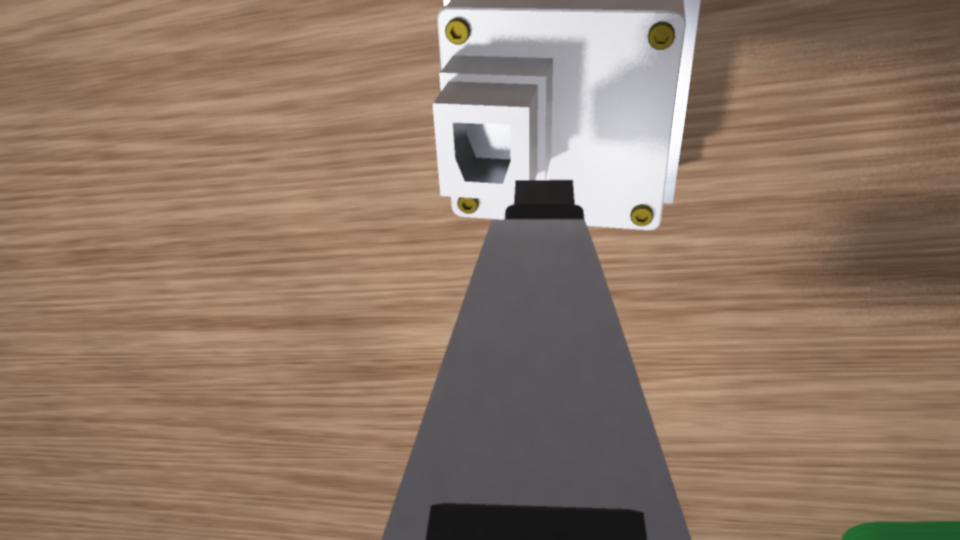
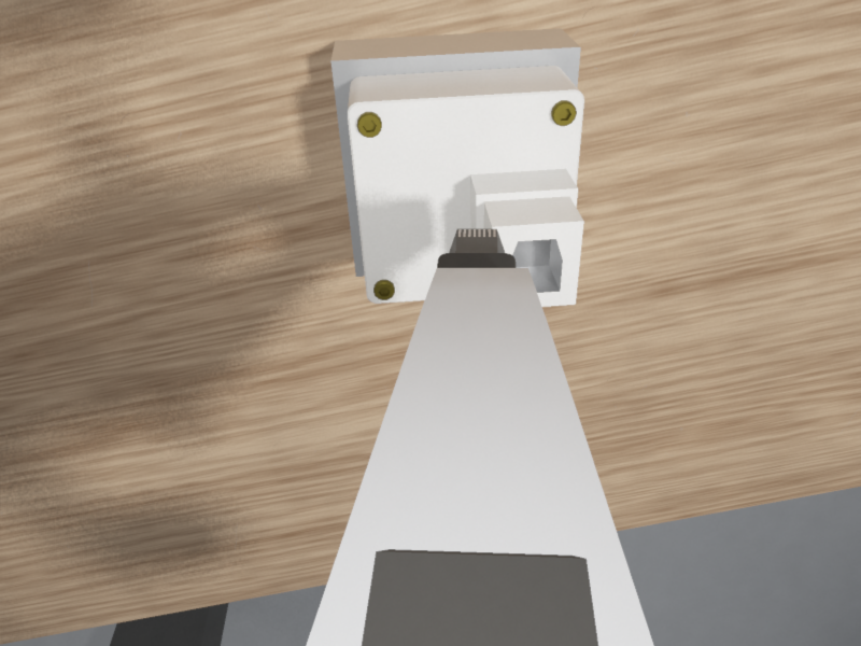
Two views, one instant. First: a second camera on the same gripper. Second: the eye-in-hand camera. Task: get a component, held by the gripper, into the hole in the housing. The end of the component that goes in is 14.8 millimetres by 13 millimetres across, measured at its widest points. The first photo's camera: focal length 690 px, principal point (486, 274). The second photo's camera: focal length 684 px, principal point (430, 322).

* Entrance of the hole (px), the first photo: (482, 154)
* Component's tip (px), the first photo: (543, 207)
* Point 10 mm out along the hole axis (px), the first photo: (473, 173)
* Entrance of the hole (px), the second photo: (535, 267)
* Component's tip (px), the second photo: (477, 256)
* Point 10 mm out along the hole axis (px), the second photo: (543, 288)
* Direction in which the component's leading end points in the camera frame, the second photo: [0.07, -0.58, 0.81]
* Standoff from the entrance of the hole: 8.1 mm
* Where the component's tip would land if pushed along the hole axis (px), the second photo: (472, 240)
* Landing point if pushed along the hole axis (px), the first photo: (548, 190)

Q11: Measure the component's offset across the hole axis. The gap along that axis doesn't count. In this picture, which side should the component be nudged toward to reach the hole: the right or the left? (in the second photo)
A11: It should be nudged toward the right.

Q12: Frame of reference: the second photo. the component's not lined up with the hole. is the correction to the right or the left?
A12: to the right

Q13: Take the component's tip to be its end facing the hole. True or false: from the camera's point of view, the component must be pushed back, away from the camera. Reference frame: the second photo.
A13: True

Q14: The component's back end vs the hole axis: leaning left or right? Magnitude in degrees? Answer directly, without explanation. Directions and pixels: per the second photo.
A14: Left, 7°

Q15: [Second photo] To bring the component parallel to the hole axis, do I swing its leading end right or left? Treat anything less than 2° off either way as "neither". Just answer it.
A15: Left
